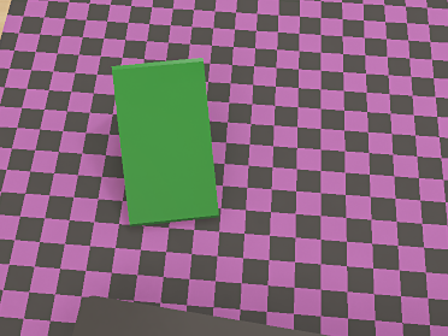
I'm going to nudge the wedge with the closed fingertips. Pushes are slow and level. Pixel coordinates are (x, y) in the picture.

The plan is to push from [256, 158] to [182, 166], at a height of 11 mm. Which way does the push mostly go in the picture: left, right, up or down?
left

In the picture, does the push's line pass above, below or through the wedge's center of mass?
Below it

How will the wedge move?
It slides, and turns clockwise by about 30° (seen from above).
